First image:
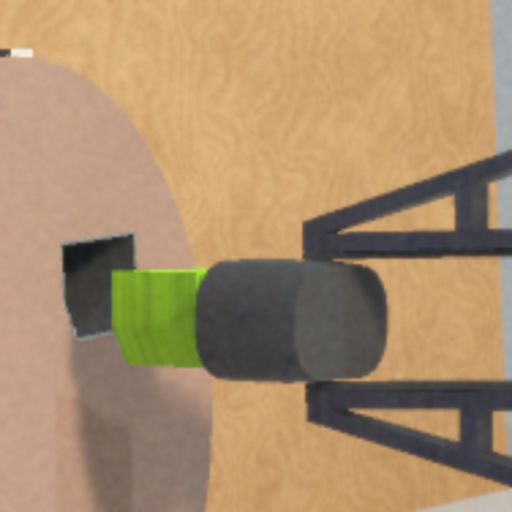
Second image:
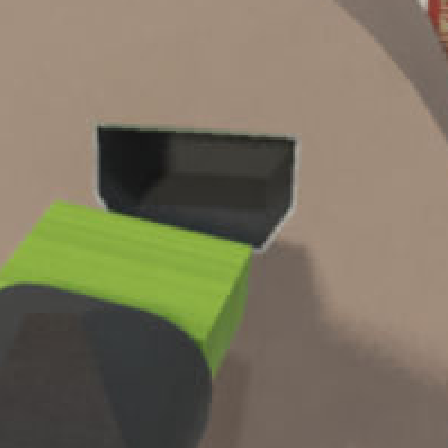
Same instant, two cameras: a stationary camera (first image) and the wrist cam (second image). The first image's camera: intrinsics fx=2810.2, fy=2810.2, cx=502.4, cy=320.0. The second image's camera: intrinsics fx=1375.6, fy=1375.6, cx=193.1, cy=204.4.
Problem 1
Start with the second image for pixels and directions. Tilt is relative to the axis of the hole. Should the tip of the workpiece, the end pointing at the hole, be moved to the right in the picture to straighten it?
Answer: No
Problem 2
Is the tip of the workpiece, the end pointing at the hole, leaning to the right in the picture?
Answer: Yes
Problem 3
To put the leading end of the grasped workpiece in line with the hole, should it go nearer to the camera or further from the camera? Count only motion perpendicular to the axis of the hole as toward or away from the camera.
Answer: nearer
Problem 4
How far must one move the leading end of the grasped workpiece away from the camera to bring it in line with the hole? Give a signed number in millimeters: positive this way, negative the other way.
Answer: -5
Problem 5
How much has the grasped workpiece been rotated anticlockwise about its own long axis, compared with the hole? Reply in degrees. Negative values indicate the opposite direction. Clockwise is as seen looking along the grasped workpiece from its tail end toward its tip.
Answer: -4.2
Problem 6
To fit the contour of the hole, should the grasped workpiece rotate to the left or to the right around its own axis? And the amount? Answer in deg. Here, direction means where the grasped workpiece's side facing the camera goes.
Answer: left, 4.2°
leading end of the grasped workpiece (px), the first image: (157, 316)
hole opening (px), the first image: (100, 286)
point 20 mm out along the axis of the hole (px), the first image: (216, 286)
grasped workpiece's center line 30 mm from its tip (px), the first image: (317, 321)
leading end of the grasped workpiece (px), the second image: (148, 277)
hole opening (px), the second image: (194, 189)
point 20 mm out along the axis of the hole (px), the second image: (174, 291)
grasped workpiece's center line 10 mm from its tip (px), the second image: (116, 331)
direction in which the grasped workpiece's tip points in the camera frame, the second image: [0.29, -0.48, 0.83]
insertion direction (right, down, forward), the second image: [0.10, -0.50, 0.86]
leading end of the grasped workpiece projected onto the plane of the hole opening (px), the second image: (162, 220)
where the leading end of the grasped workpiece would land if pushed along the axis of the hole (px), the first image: (90, 315)
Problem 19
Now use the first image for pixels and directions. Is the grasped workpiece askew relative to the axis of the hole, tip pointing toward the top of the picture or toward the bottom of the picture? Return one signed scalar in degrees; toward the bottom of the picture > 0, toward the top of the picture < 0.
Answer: -1.2
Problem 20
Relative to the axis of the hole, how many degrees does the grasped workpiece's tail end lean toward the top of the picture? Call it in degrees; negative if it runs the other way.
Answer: -1.2
